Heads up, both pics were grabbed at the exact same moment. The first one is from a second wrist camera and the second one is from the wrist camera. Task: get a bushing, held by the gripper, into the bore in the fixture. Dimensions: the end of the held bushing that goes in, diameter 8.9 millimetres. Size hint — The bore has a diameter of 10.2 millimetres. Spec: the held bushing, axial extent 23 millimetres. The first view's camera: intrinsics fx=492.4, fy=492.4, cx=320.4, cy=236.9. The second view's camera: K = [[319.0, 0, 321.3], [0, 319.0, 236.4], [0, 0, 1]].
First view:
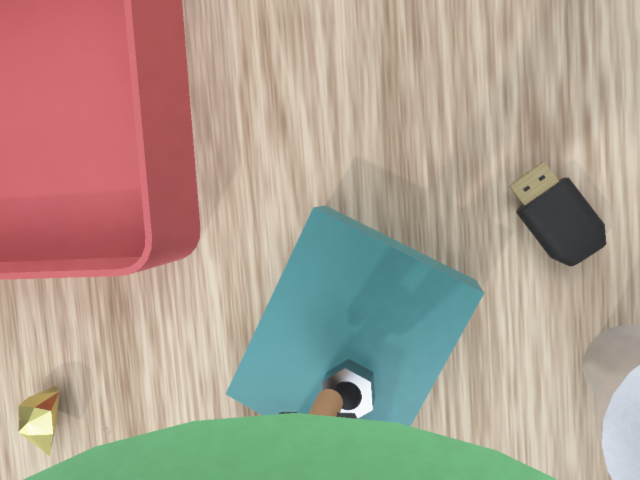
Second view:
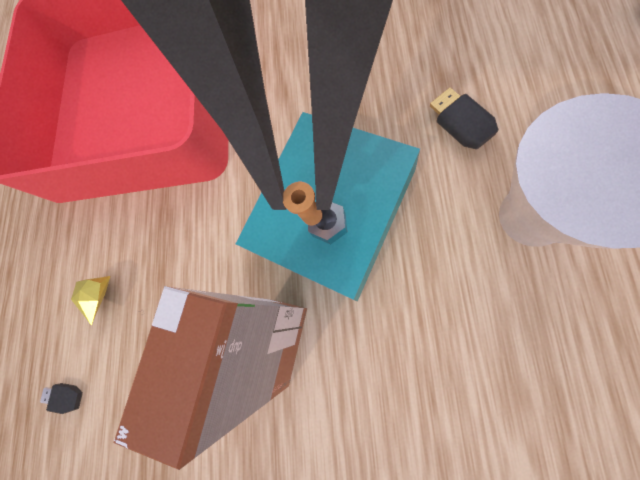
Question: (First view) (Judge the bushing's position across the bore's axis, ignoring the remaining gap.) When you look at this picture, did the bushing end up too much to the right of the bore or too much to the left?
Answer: left
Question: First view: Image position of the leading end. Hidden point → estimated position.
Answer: [329, 402]
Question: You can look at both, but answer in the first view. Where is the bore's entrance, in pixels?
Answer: [346, 395]
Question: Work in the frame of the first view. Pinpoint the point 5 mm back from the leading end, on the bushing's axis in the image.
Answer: [326, 408]
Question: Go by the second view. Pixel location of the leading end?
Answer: [312, 215]
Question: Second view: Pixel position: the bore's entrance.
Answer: [325, 219]
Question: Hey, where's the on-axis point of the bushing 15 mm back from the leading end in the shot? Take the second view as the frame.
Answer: [303, 204]
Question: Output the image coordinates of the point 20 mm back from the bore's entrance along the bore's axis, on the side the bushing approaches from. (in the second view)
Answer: [316, 204]
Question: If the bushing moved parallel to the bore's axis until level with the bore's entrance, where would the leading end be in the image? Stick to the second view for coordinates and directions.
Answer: [314, 219]
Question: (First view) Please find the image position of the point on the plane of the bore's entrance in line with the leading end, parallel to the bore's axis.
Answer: [332, 394]
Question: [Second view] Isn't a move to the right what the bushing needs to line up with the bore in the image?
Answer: Yes
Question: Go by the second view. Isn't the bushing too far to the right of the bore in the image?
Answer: No
